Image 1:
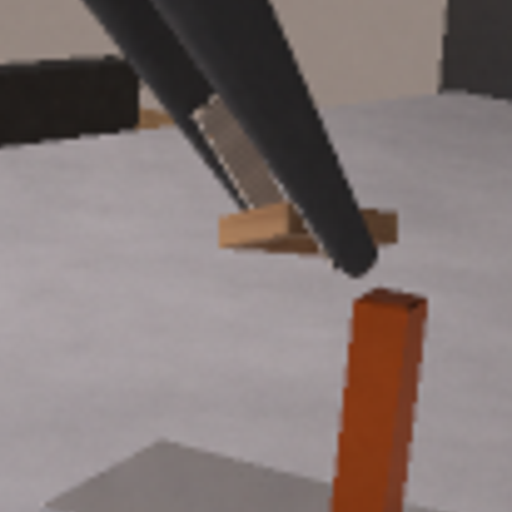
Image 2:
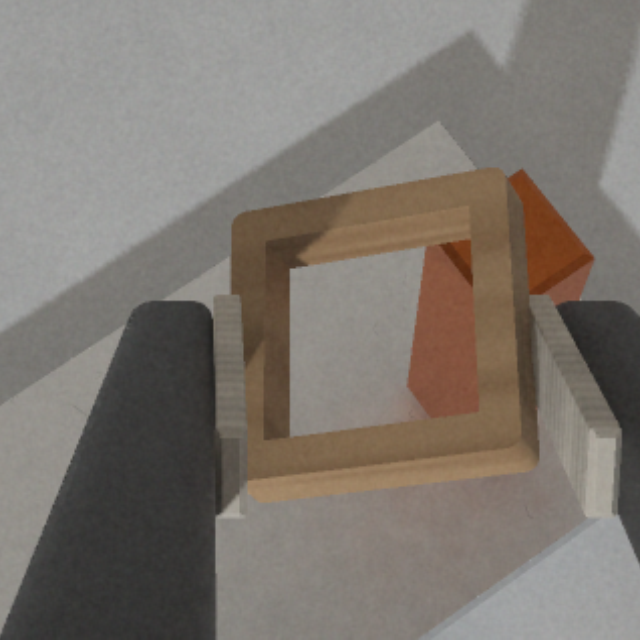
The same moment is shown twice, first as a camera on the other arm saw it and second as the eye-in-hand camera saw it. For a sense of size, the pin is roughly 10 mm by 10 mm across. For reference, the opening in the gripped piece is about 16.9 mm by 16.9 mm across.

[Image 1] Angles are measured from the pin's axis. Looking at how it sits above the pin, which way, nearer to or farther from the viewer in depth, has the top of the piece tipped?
Away from the viewer

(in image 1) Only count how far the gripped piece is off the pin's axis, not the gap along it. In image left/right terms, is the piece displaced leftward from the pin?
Yes

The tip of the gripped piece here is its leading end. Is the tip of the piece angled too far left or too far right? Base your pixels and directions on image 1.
Too far right

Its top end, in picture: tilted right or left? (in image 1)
left

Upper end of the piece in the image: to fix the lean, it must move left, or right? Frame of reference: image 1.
right

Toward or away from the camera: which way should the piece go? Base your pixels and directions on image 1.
Toward the camera

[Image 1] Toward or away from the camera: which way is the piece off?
Away from the camera

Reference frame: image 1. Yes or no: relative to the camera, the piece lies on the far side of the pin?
Yes
